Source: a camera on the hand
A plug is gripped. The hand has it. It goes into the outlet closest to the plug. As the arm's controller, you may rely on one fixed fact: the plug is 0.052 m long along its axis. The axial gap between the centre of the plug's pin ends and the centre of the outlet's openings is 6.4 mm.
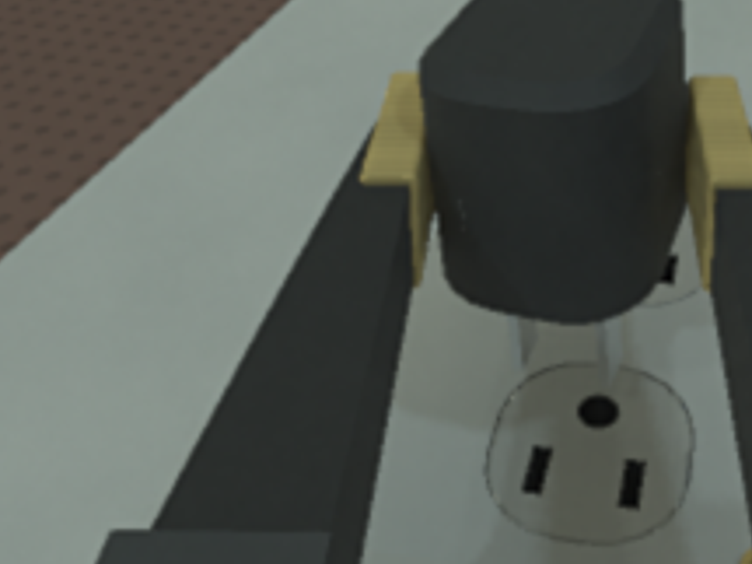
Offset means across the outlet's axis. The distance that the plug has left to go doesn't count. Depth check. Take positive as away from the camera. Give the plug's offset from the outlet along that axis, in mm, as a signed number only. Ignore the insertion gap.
+12.9
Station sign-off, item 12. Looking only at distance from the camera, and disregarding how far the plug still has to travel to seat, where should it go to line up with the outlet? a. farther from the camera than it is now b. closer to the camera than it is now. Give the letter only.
b
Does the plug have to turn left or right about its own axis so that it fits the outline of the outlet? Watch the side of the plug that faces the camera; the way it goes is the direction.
right
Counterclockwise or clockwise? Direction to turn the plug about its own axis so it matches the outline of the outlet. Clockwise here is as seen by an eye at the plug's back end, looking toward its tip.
counterclockwise
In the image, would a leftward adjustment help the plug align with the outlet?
No
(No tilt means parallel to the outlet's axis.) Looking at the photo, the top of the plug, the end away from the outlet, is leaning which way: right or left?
left
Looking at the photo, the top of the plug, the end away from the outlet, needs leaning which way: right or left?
right
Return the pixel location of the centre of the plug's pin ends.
(579, 338)
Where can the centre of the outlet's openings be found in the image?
(591, 445)
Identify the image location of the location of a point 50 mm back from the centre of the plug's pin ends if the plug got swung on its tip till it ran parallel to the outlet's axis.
(571, 31)
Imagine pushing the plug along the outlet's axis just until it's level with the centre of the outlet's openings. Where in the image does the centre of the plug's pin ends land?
(580, 373)
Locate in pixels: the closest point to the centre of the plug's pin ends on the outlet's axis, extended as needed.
(590, 408)
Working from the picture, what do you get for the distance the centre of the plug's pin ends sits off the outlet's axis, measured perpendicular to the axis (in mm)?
13.0 mm
